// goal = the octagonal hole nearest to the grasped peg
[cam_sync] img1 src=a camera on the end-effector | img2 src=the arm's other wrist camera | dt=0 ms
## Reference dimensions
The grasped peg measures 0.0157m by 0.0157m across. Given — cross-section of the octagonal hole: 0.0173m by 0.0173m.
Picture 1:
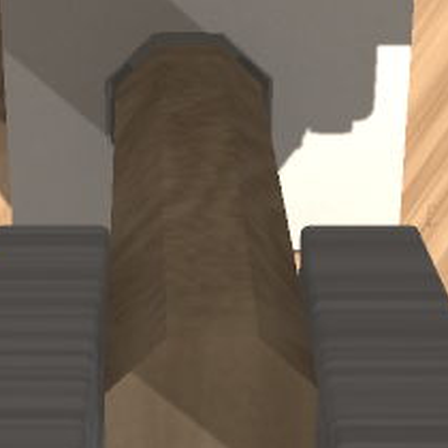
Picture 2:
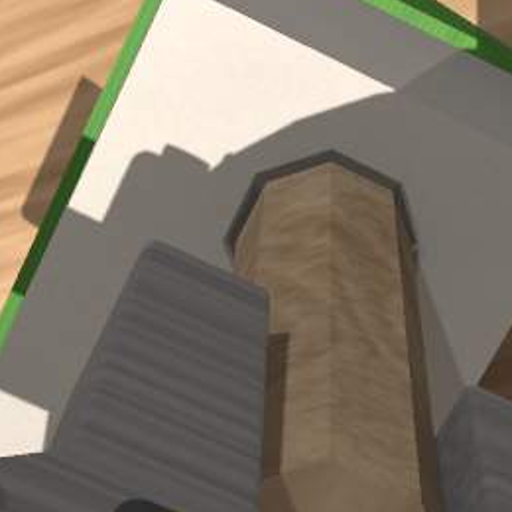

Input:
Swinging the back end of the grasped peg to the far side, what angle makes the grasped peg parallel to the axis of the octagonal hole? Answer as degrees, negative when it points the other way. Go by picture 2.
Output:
-0.1
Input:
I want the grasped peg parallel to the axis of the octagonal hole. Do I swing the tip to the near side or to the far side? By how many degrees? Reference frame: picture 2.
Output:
0.1° to the far side
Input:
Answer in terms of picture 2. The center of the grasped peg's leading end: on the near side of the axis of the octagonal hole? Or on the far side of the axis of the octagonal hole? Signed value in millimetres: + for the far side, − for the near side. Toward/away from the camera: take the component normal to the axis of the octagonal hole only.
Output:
-0.1
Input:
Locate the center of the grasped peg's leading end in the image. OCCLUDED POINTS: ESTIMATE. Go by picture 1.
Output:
[188, 114]
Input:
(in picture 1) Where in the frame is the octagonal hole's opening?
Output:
[188, 112]
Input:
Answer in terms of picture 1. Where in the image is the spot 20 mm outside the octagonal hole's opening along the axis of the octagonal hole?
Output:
[195, 185]
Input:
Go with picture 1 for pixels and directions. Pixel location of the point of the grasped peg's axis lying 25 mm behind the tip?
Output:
[195, 208]
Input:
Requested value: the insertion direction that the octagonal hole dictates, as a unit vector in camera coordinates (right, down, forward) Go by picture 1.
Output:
[-0.01, -0.46, 0.89]
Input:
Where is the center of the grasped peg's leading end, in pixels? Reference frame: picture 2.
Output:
[324, 247]
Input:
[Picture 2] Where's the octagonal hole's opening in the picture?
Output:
[324, 247]
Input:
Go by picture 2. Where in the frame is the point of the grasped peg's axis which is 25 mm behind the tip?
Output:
[323, 345]
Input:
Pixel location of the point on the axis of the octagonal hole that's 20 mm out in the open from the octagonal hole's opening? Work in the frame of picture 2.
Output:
[321, 323]
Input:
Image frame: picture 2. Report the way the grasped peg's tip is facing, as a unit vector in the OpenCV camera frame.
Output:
[0.03, -0.41, 0.91]
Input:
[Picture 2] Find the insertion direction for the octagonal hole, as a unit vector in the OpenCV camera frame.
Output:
[0.03, -0.41, 0.91]
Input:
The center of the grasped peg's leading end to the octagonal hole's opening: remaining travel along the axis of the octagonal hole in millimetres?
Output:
0.2 mm
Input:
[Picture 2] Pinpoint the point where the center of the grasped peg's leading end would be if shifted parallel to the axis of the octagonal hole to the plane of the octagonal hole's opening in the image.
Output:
[324, 246]
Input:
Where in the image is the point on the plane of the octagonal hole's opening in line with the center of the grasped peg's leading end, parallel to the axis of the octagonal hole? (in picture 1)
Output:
[188, 113]
